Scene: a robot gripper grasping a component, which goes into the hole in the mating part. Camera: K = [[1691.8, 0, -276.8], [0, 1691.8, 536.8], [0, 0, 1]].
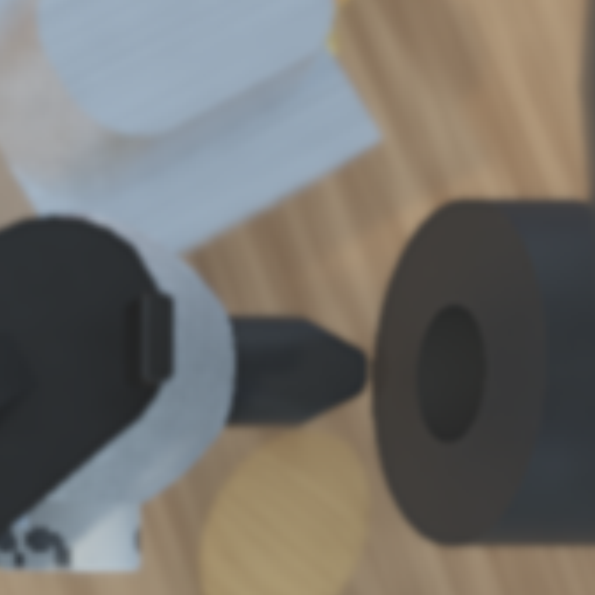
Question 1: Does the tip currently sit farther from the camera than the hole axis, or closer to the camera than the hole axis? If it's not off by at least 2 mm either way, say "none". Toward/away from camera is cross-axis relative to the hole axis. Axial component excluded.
Farther
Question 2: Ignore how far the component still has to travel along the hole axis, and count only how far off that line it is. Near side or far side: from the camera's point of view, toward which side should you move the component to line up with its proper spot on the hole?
Near side
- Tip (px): (358, 372)
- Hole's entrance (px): (449, 374)
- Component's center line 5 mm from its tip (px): (273, 371)
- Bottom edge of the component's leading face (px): (356, 397)
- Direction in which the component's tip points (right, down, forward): [1.00, 0.00, 0.07]
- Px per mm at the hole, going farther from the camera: 9.2
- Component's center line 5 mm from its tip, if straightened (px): (273, 371)
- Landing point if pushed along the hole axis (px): (395, 372)
